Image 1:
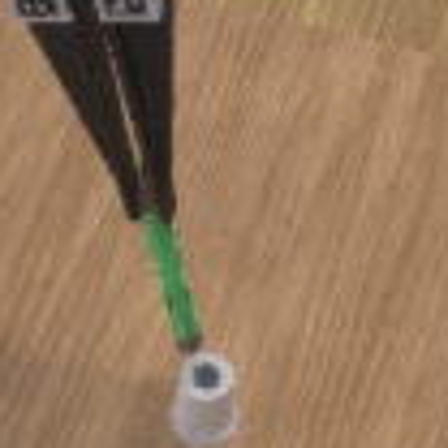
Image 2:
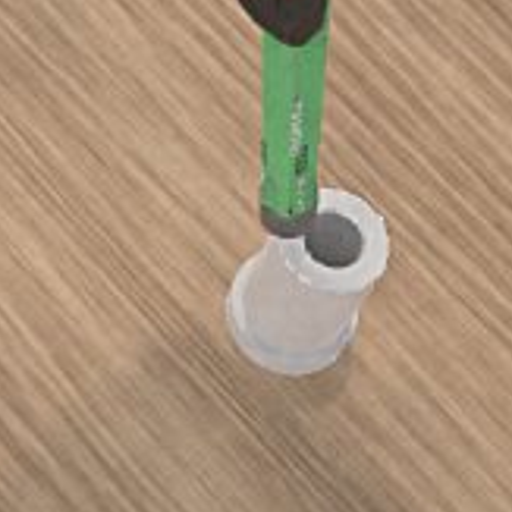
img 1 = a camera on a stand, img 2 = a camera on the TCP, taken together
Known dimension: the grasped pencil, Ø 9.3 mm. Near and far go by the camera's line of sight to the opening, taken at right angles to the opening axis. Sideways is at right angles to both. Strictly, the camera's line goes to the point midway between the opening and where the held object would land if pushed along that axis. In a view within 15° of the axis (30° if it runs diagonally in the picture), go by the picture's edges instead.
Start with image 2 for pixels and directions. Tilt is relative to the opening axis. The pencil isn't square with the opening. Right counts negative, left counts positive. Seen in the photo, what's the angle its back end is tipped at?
10°

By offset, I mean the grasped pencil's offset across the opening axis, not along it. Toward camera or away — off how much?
5.0 mm toward the camera.

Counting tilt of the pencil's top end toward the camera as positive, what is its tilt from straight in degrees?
10°

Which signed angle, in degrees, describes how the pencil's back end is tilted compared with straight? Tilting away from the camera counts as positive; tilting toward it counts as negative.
-10°

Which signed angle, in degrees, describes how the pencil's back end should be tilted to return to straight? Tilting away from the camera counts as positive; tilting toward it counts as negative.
+10°

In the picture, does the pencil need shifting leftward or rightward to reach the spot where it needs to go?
It needs shifting rightward.
